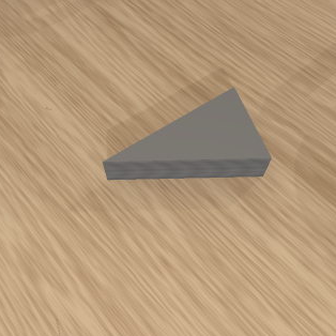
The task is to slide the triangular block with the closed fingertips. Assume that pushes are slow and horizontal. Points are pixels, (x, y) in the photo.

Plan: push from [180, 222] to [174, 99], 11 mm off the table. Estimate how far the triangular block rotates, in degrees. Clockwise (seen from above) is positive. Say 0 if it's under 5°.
67

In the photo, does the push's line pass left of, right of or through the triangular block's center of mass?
Left of it

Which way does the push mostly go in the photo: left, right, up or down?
up
